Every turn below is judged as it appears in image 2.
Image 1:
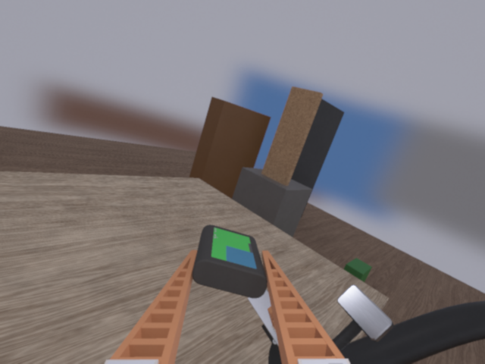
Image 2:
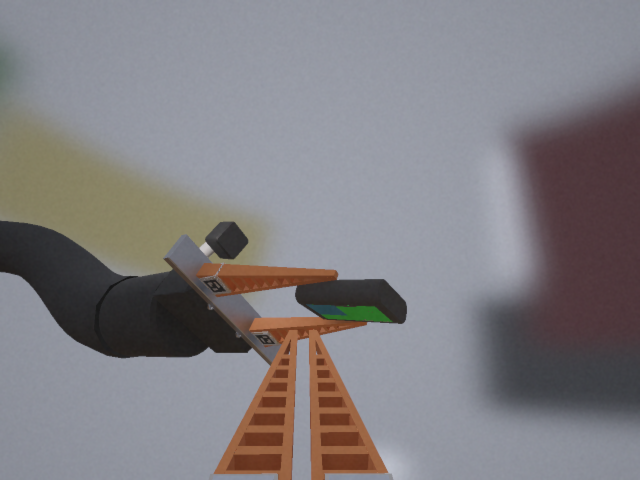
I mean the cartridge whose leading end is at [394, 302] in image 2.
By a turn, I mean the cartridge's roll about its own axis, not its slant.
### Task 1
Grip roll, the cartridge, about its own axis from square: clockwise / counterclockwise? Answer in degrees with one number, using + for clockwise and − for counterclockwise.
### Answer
-17
